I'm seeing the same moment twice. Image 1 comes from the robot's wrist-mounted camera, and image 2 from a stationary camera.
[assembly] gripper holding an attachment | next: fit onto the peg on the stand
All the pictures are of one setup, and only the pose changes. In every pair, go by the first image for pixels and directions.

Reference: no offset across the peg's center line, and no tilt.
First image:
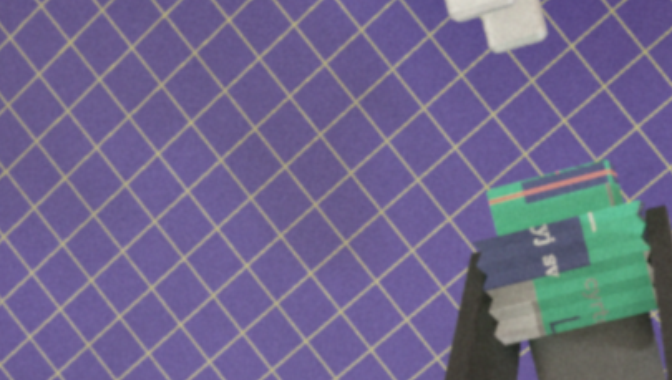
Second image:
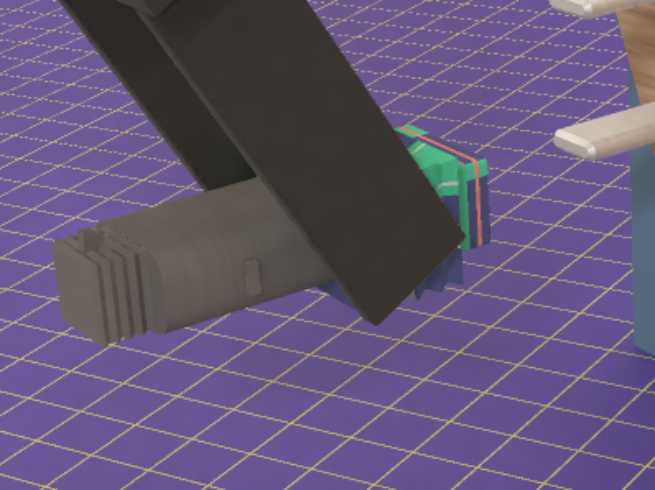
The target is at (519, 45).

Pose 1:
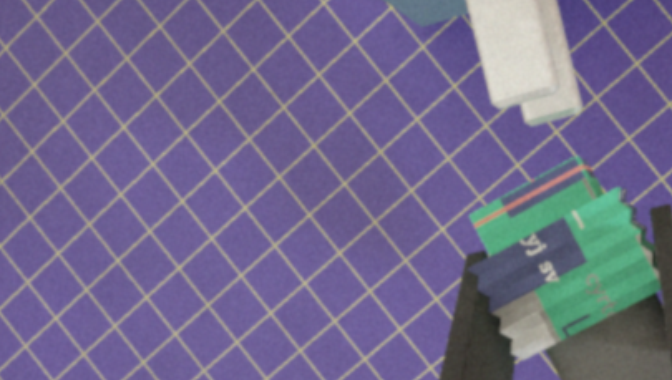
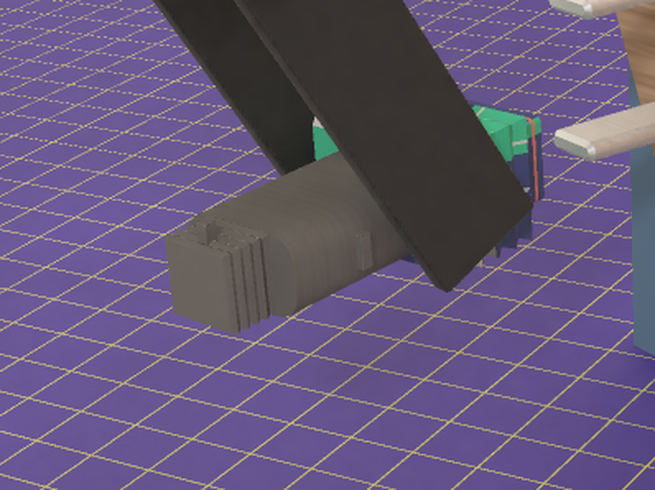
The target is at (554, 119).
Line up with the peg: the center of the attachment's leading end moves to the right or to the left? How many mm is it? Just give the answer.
Right, 7.9 mm

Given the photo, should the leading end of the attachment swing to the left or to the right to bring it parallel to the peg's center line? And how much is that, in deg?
Right, 14°

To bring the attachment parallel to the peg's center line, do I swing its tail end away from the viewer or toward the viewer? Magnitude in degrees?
Away, 1°

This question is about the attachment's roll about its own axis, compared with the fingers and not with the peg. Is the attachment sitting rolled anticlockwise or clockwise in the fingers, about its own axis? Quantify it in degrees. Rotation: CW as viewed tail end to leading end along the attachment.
0°

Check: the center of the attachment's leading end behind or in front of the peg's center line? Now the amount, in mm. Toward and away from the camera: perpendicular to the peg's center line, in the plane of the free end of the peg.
Behind, 0.3 mm

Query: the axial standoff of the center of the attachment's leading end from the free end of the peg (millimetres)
11.4 mm

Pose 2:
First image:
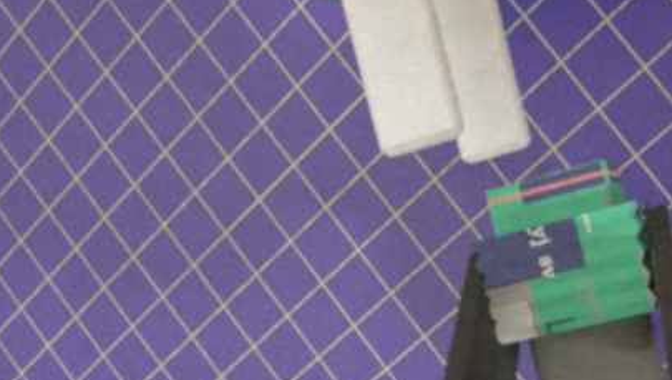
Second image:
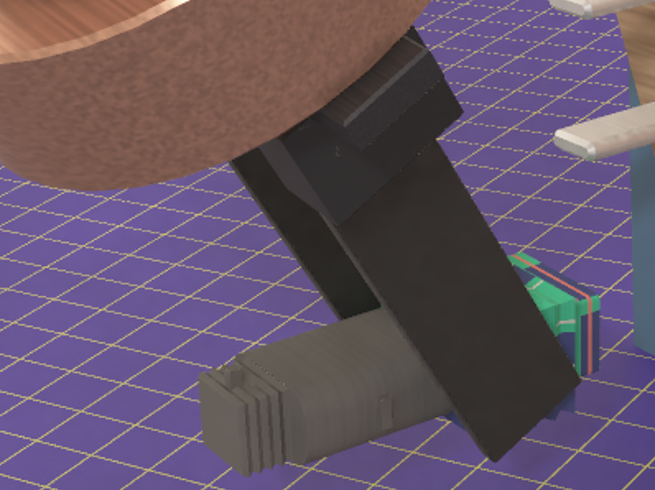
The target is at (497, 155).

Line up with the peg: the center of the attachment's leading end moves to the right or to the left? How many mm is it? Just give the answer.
Left, 8.3 mm

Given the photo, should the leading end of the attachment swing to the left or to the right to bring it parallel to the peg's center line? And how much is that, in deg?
0°

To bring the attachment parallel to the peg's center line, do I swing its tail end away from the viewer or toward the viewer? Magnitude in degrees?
0°

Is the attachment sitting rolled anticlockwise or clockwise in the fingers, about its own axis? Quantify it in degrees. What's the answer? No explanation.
Anticlockwise, 5°

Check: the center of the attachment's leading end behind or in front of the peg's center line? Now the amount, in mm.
Behind, 30.0 mm

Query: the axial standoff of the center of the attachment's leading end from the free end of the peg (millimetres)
2.6 mm

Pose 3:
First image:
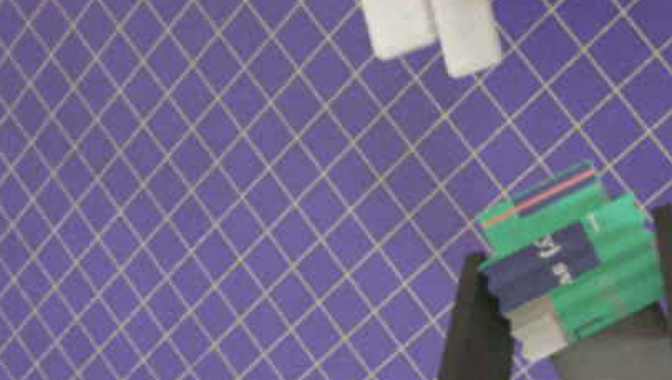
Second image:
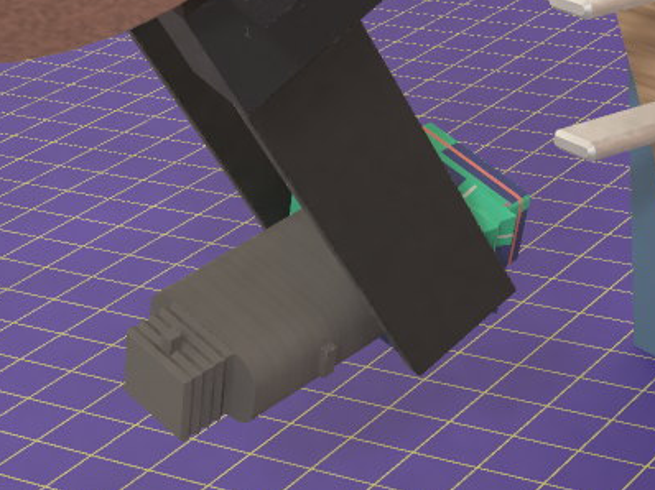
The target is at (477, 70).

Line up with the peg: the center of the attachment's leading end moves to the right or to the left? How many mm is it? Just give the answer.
Left, 4.9 mm

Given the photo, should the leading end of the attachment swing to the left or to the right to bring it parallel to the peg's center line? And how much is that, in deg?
Right, 13°

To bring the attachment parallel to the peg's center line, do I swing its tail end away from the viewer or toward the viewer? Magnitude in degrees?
Toward, 4°

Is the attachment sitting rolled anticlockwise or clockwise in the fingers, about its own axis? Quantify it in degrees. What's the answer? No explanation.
Clockwise, 13°

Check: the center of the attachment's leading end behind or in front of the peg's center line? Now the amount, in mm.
In front, 1.7 mm

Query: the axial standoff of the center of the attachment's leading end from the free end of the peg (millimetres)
24.6 mm

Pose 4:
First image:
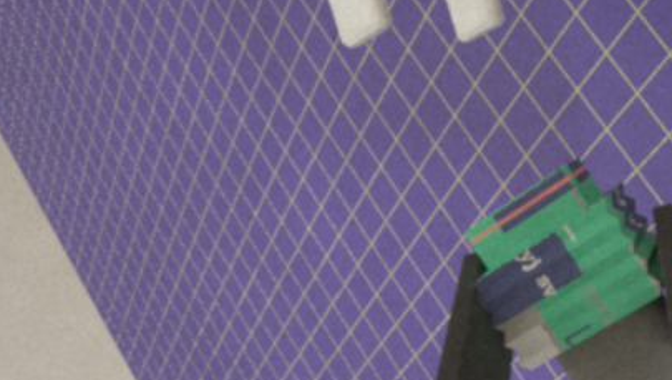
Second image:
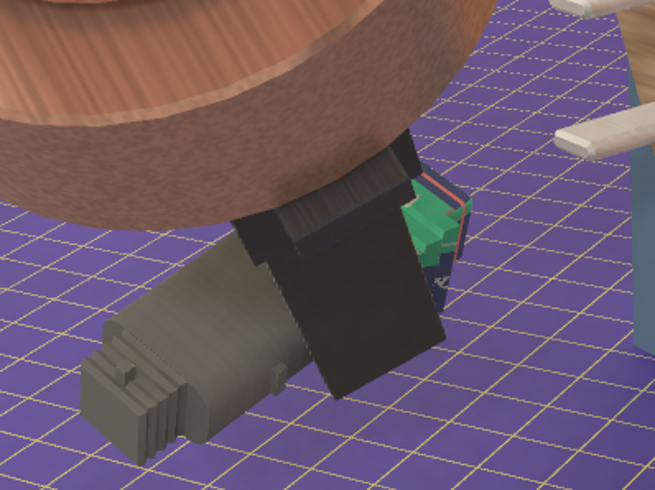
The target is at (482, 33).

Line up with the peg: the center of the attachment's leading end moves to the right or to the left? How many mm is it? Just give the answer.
Right, 1.5 mm

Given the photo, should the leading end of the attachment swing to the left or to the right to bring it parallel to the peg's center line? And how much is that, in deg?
Right, 17°

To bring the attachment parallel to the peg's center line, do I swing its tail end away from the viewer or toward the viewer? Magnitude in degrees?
Toward, 1°

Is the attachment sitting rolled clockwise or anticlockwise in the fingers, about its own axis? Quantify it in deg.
Anticlockwise, 6°

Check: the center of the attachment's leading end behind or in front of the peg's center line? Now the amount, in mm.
Behind, 3.2 mm

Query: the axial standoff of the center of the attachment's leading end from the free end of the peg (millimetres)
30.5 mm

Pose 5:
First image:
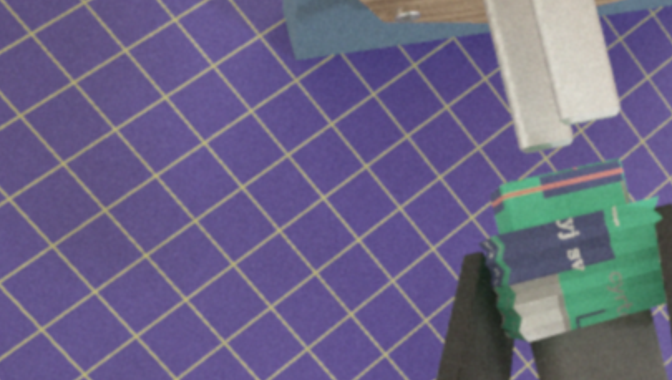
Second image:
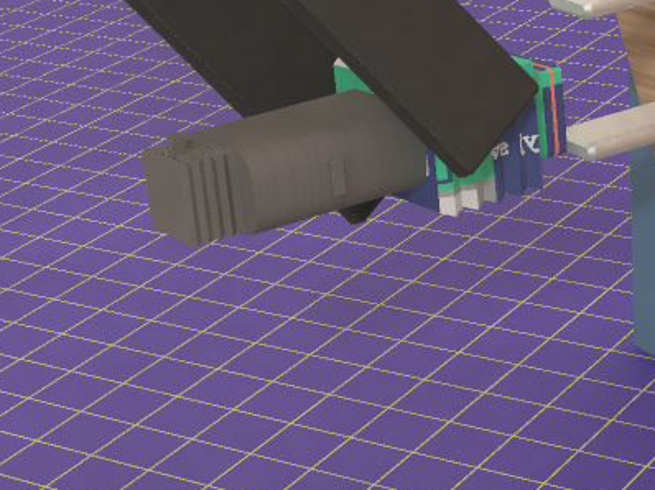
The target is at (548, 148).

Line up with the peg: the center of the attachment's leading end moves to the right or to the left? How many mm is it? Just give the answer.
Right, 0.4 mm

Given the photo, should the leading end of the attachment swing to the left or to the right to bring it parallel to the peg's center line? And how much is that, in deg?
0°

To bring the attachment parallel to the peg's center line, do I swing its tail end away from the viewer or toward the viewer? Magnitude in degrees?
0°

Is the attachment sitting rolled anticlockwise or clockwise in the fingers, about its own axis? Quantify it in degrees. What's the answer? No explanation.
Clockwise, 24°

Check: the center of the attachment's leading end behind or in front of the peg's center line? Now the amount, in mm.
In front, 10.4 mm

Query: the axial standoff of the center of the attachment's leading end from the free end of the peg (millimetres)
6.8 mm
